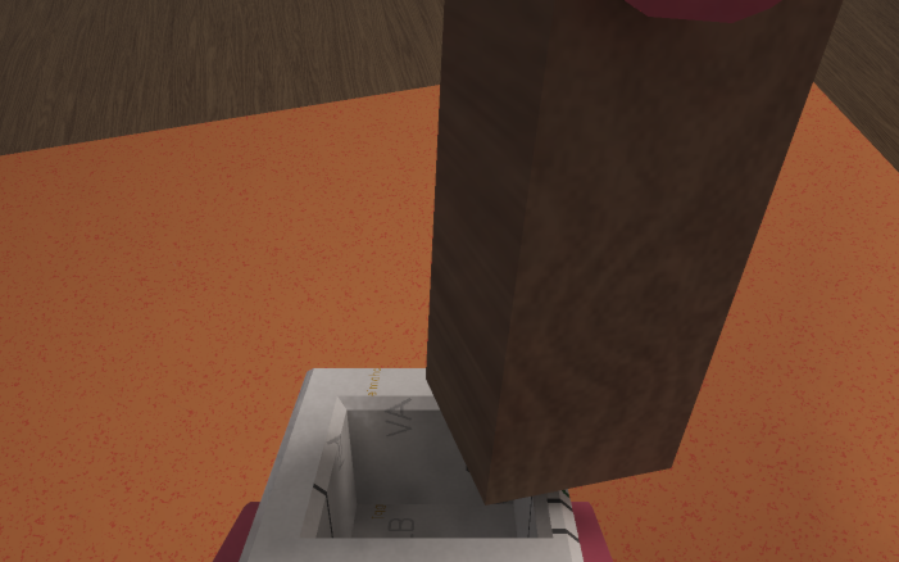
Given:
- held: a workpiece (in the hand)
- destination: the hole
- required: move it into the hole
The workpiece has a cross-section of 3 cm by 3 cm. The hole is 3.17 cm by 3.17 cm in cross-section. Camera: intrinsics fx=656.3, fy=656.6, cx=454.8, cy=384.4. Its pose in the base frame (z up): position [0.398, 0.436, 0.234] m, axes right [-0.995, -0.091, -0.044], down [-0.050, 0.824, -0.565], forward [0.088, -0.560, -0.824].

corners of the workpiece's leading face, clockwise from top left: [425, 379], [581, 357], [671, 468], [485, 505]
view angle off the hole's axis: 51 deg

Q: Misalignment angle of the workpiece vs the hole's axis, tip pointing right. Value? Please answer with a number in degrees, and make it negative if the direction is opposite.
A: -4

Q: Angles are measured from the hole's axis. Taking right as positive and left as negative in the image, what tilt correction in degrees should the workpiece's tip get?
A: 4°

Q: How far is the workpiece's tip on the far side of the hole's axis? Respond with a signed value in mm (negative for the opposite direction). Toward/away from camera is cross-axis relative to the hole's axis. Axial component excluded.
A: 4

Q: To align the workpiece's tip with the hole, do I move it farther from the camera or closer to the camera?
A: closer

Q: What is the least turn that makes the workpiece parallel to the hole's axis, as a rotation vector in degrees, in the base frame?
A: [4, 4, 2]

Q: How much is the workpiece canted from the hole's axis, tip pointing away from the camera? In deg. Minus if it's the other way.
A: 4

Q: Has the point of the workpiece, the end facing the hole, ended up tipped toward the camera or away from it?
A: Away from it
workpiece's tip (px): [540, 421]

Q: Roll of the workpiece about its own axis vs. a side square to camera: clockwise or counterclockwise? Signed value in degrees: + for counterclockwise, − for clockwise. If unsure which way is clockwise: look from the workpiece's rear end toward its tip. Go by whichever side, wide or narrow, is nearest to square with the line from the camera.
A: 31

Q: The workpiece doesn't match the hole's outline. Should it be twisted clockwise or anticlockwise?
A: clockwise
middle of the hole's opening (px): [430, 457]
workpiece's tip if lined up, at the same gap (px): [429, 433]
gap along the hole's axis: 5 mm
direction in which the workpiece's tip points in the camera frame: [-0.07, 0.80, 0.60]

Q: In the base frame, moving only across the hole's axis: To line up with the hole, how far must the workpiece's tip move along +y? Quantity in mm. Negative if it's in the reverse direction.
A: 5

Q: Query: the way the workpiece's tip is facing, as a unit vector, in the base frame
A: [0.08, 0.33, -0.94]
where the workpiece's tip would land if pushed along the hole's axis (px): [538, 444]
